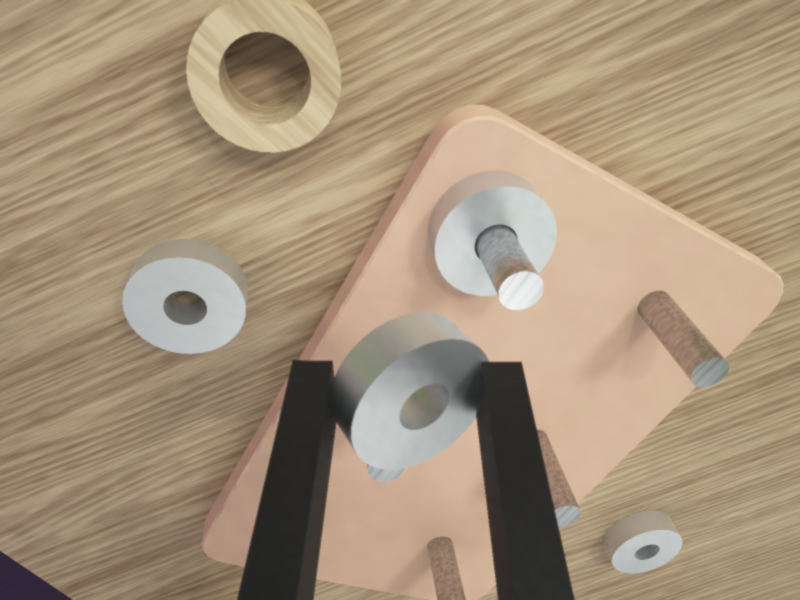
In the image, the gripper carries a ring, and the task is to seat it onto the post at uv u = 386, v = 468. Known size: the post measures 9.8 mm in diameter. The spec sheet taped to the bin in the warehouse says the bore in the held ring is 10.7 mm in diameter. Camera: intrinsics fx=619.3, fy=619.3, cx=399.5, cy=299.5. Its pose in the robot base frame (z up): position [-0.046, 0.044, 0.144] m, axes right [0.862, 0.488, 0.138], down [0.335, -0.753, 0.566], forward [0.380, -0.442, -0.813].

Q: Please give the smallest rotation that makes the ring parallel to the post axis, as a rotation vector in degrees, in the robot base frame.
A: [10, -18, 0]
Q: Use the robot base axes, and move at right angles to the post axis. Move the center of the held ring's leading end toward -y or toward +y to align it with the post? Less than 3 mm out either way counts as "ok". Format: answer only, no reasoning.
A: -y
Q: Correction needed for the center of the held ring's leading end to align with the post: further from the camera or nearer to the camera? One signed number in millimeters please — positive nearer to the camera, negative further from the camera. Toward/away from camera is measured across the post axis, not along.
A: -44.0
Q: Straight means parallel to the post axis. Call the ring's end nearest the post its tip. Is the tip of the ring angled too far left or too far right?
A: Too far left
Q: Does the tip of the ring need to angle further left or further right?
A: Further right
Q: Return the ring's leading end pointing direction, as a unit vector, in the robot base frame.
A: [-0.31, -0.18, -0.93]
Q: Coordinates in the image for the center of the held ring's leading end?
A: (399, 376)
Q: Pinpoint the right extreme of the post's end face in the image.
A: (405, 465)
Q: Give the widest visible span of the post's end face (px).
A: 38 px
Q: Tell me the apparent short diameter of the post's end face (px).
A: 25 px
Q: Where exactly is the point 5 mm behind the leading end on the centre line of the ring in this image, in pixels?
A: (412, 392)
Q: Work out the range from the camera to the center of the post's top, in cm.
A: 16.4 cm
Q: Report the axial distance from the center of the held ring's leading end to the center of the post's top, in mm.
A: 14.9 mm
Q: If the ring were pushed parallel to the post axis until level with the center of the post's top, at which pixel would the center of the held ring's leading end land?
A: (390, 330)
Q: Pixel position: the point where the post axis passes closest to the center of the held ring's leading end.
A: (394, 518)
